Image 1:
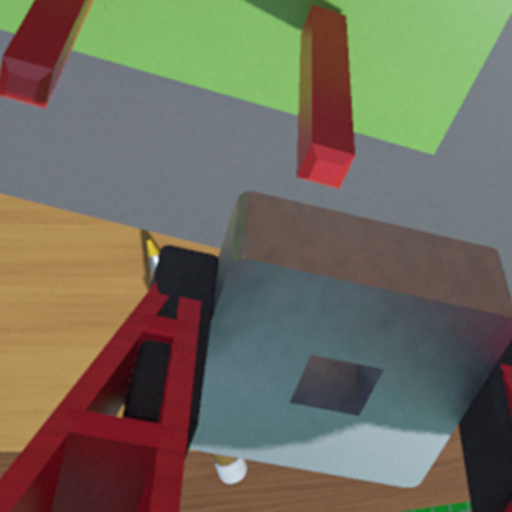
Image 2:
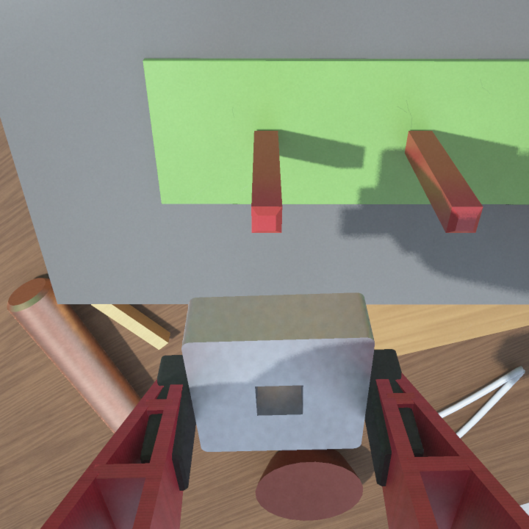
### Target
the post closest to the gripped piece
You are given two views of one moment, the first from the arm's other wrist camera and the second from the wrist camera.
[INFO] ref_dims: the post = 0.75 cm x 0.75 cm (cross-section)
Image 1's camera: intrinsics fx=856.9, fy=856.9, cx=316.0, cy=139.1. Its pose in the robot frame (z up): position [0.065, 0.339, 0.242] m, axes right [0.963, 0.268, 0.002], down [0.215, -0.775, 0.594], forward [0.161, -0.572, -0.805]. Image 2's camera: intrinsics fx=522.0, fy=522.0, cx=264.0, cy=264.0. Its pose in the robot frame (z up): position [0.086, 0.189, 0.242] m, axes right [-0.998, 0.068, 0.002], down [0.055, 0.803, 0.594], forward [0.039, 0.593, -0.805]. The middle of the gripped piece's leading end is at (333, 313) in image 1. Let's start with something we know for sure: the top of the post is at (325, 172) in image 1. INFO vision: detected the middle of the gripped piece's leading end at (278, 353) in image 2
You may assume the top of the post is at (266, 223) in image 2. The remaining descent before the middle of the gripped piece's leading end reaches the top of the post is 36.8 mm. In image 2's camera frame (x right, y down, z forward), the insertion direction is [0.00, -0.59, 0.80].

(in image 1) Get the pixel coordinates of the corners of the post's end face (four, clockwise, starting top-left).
(317, 158), (343, 166), (333, 185), (308, 178)
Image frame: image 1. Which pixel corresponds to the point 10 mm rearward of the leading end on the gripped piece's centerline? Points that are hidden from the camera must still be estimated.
(335, 378)
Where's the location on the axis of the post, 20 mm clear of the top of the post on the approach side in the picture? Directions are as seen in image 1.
(327, 259)
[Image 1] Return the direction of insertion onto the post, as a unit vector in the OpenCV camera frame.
[0.00, -0.59, 0.80]
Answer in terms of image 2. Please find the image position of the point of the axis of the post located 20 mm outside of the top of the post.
(267, 272)
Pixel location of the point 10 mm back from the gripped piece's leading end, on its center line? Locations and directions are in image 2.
(279, 395)
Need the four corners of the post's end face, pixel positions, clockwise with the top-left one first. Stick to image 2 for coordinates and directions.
(257, 215), (275, 215), (275, 230), (257, 230)
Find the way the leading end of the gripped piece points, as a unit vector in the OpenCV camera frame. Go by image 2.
[0.00, -0.62, 0.78]
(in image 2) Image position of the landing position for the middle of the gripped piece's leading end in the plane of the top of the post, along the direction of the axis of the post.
(274, 247)
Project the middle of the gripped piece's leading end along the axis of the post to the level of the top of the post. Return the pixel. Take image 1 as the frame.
(329, 135)
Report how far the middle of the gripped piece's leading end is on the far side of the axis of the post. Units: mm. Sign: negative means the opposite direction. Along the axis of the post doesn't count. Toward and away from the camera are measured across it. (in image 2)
7.2
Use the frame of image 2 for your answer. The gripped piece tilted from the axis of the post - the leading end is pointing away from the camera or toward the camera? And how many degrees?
1.9° toward
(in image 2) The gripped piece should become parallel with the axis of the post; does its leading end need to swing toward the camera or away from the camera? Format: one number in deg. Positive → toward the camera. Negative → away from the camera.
-1.9
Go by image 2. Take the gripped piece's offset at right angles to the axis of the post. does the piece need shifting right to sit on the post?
no
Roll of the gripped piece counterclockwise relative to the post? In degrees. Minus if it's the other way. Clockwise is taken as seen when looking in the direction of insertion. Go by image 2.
2.3
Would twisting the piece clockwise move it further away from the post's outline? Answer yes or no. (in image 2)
No
